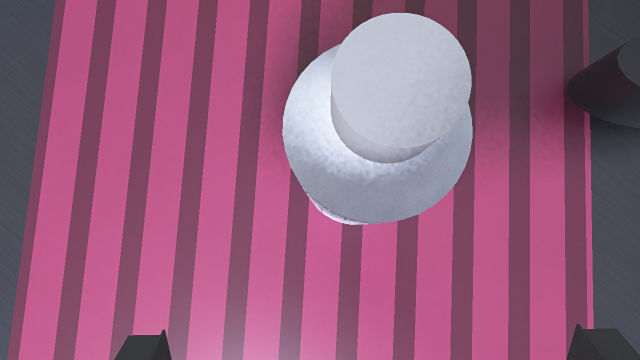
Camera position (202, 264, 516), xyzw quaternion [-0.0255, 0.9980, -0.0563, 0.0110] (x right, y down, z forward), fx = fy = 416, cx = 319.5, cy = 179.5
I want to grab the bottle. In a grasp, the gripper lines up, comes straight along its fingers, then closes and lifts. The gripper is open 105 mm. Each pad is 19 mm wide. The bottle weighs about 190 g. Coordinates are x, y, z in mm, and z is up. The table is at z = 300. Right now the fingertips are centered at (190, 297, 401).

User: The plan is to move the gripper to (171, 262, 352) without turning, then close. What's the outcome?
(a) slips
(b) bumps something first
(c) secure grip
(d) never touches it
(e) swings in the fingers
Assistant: a

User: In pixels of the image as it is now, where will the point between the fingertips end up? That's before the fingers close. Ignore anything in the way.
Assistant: (407, 227)
